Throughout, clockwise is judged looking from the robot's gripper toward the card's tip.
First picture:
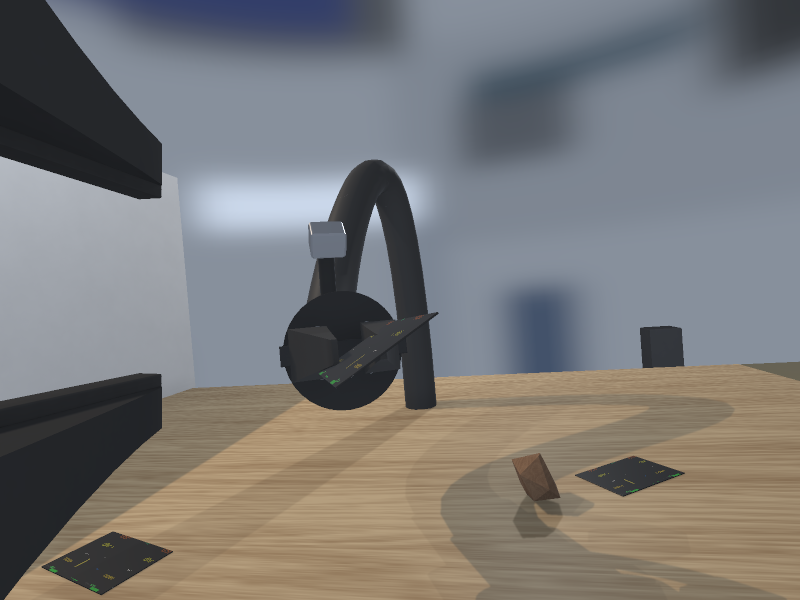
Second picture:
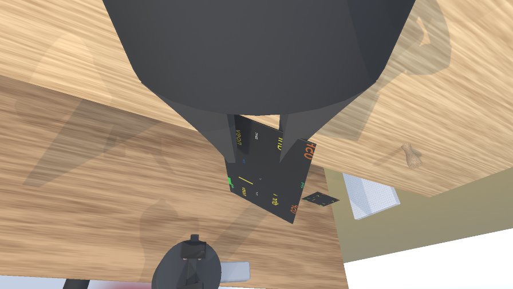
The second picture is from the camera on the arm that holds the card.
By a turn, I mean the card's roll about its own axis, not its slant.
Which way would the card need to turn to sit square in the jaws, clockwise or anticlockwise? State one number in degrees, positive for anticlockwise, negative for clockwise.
29
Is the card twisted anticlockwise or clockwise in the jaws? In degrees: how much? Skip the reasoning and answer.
29° clockwise
